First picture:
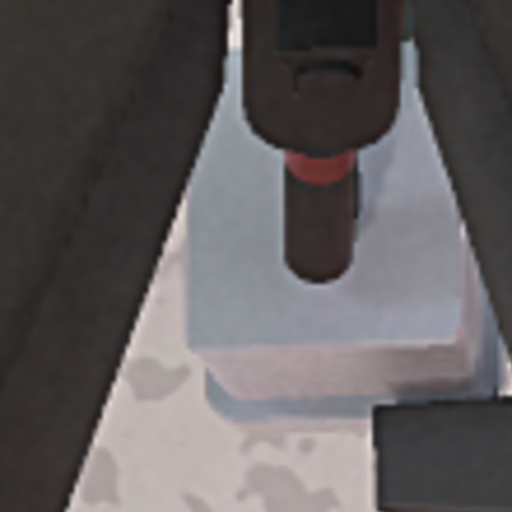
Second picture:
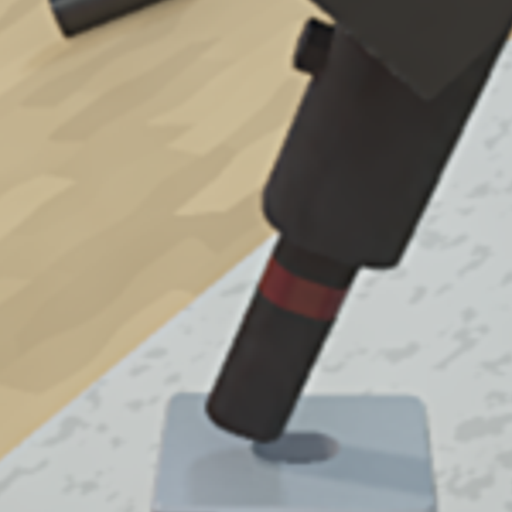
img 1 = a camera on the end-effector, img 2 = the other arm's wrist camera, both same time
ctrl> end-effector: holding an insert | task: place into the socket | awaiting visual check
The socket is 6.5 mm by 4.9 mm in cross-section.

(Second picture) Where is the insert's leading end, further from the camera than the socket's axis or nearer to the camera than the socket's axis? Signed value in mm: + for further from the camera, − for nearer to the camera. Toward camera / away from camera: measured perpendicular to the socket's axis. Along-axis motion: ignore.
0.1
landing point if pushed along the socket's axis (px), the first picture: [322, 250]
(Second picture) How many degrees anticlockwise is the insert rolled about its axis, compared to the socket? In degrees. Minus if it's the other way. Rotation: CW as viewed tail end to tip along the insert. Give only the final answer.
1.3
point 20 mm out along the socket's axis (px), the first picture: [283, 111]
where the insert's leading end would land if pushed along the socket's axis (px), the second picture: [243, 445]
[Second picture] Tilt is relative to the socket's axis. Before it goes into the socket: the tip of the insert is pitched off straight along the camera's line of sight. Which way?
Away from the lens
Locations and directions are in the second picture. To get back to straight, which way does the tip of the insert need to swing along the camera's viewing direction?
Toward the camera
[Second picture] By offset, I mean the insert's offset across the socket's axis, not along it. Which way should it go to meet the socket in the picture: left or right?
Right
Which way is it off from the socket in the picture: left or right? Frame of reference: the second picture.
Left
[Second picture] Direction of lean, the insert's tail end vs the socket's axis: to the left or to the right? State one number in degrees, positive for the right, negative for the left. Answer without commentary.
20.6
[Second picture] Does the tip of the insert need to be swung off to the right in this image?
Yes.
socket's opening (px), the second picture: [295, 447]
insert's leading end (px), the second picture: [243, 420]
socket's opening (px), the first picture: [323, 191]
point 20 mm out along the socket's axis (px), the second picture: [298, 183]
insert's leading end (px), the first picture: [318, 243]
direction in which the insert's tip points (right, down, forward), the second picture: [-0.37, 0.76, 0.53]
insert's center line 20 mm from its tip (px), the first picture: [321, 51]
